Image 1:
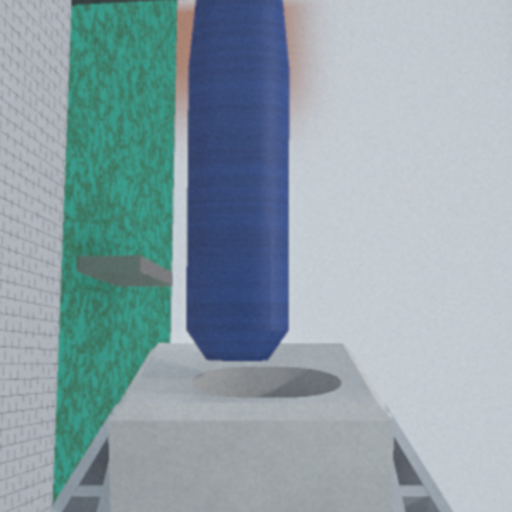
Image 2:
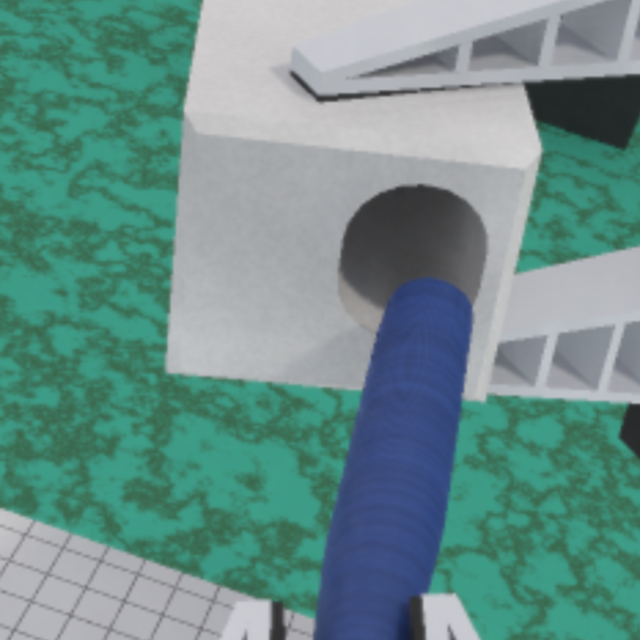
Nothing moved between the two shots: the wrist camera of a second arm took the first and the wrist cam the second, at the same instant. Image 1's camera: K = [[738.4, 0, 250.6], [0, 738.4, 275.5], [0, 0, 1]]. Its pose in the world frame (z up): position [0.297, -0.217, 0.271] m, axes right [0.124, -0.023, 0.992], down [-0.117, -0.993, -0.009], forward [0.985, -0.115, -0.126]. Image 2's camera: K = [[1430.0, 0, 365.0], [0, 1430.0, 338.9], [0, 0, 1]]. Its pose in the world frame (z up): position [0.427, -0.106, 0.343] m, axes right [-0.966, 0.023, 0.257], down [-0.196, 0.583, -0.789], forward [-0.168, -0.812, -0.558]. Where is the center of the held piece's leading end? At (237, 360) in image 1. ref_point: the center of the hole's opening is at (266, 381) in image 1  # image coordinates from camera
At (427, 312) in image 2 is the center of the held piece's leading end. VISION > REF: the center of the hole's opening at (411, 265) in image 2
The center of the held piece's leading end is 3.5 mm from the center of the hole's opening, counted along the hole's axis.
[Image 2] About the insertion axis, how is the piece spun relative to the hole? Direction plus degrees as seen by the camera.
CW 9°

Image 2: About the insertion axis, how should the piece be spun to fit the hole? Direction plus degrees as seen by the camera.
CCW 9°

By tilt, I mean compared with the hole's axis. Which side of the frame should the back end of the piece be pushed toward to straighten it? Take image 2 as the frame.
Right

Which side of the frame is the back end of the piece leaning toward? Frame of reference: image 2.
Left

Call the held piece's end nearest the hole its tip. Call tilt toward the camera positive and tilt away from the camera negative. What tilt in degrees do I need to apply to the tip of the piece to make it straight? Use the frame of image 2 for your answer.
+3°

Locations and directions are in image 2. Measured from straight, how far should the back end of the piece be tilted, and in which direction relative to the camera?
3°, away from the camera

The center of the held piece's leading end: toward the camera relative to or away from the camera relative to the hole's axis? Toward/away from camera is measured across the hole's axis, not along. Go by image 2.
away

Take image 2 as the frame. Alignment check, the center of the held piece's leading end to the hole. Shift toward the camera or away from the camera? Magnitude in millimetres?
4.4 mm toward

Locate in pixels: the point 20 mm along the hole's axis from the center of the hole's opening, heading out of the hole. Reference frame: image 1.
(266, 236)

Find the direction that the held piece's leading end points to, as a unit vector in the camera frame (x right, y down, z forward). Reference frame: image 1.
[0.00, 1.00, -0.05]

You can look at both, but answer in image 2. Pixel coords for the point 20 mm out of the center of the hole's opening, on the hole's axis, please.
(422, 366)

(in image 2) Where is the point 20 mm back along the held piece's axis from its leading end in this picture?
(407, 414)

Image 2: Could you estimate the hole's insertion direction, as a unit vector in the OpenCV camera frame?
[-0.03, -0.56, 0.83]

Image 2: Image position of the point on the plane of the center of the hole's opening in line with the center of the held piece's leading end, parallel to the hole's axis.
(425, 296)

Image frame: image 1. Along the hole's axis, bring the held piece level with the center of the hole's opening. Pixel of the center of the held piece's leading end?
(237, 385)

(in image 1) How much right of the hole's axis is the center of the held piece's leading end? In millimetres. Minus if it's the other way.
-3.9

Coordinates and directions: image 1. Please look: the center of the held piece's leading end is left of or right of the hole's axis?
left
